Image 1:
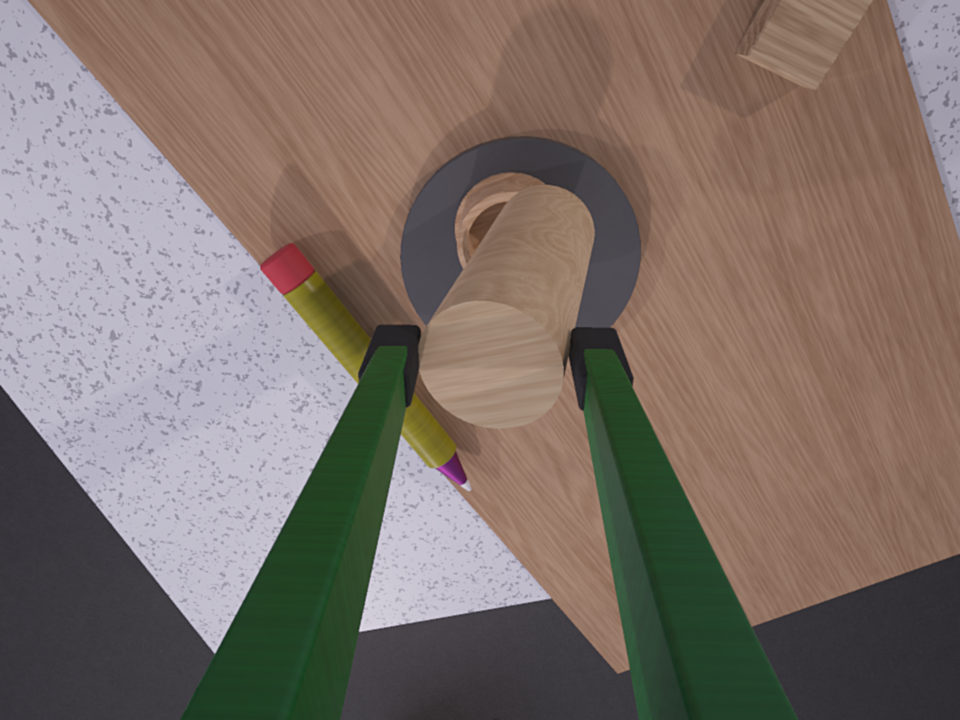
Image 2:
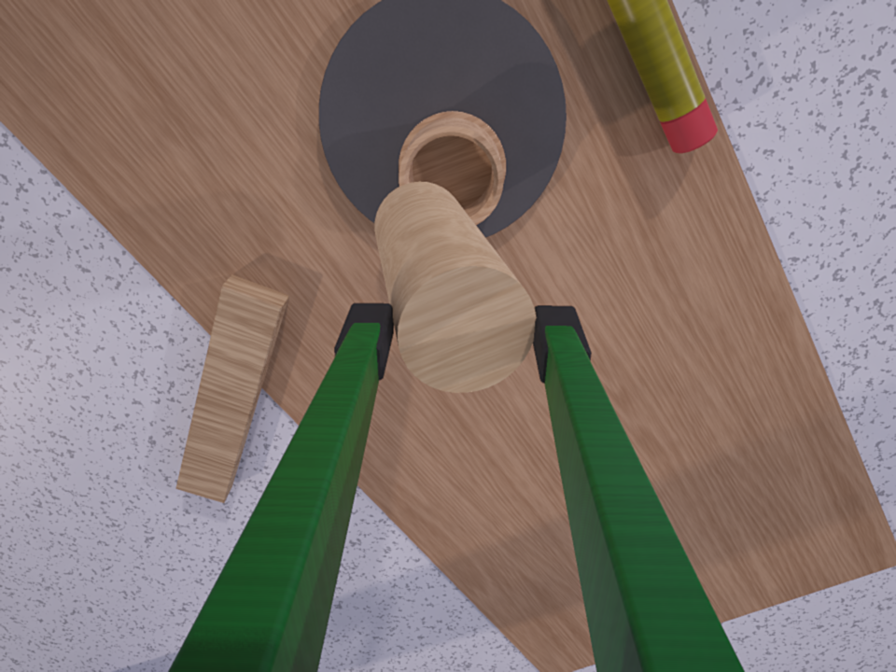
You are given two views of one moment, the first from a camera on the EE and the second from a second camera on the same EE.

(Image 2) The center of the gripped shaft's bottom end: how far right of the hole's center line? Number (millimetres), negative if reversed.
-8.4

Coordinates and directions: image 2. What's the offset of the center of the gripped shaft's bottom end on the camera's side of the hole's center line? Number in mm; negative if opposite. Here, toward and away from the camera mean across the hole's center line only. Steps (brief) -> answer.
Image 2: leading end at (419, 227), hole at (451, 181)
Image 1: leading end at (544, 233), hole at (510, 245)
Let g be the gap along the axis, d the offset away from image 2's camera, and s the offset to the right in image 2
s ≈ -8.4 mm
In image 2 it looks 16.5 mm out along the axis: 0.25 g + 0.97 d + 0.08 s = 16.5
In image 1 it looks -3.2 mm out along the axis: 0.33 g - 0.92 d - 0.22 s = -3.2
Solving: g = 19.8 mm, d = 12.6 mm
So: -12.6

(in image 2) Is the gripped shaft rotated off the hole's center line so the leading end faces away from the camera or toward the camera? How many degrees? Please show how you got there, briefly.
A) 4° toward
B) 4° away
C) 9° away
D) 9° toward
Leading end at (419, 227)
50 mm back along its center line: (443, 279)
If it were straight, that would be at (406, 287)
The difference has a component of 12.2 px toward the camera
At about 3.34 px/mm, that's 12.2 / 3.34 = 3.7 mm
Its tail end leans asin(3.7 / 50) = 4° that way, so its leading end points away from the camera
So: B

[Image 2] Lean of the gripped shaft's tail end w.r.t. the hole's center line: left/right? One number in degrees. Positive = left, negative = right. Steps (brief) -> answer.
Leading end at (419, 227)
50 mm back along its center line: (443, 279)
If it were straight, that would be at (406, 287)
The difference has a component of 35.4 px right
At about 3.67 px/mm, that's 35.4 / 3.67 = 9.6 mm
Its tail end leans asin(9.6 / 50) = 11° that way, so its leading end points left
So: -11
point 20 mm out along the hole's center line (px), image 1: (511, 265)
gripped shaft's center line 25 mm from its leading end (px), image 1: (532, 263)
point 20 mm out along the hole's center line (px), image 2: (449, 196)
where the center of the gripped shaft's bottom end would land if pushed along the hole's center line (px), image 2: (423, 210)
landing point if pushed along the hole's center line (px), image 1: (541, 216)
